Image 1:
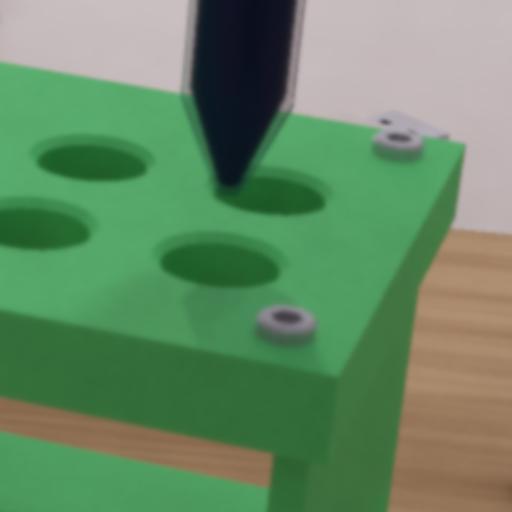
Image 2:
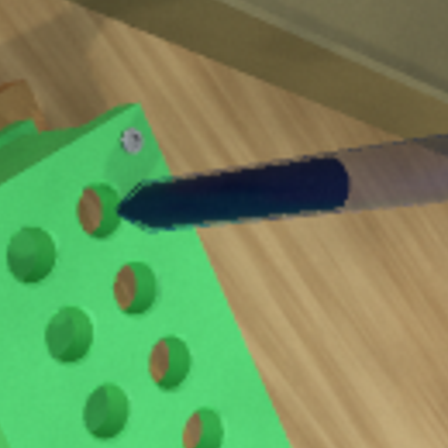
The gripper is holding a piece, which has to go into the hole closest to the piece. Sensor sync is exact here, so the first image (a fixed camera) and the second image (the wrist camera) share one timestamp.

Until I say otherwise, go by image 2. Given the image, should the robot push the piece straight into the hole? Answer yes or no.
No. Swing the piece's back end 4° toward the bottom of the picture and 4° nearer to the camera, pivoting on its tip. Then guide it straight in.
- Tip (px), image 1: (228, 190)
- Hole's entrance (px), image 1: (220, 258)
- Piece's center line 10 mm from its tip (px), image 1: (239, 77)
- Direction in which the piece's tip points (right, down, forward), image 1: [-0.07, 0.82, 0.56]
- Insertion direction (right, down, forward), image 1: [-0.07, 0.87, 0.48]
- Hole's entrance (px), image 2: (102, 210)
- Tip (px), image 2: (120, 210)
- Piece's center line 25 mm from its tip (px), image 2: (214, 198)
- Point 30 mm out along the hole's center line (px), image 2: (203, 207)
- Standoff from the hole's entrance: 6.0 mm
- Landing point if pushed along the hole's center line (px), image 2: (102, 210)
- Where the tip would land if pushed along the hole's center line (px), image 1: (221, 258)
